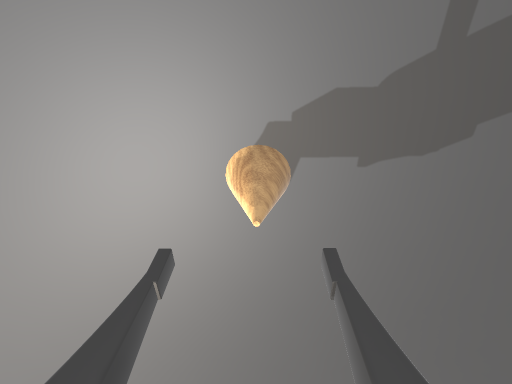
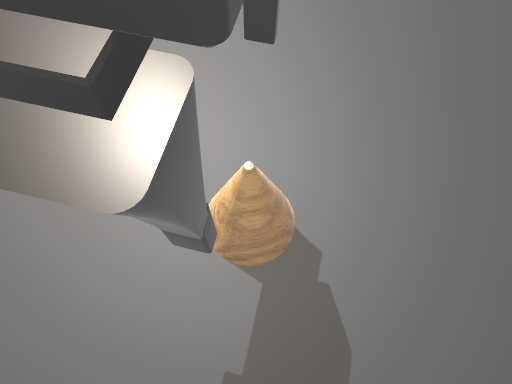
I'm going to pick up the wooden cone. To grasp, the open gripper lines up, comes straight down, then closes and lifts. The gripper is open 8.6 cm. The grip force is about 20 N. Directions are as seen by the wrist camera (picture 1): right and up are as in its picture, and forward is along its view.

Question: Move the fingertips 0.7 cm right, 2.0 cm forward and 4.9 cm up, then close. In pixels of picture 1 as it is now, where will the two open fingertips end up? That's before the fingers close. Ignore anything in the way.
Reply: [194, 176] and [325, 174]

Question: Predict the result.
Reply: The fingers miss it, and close on air.
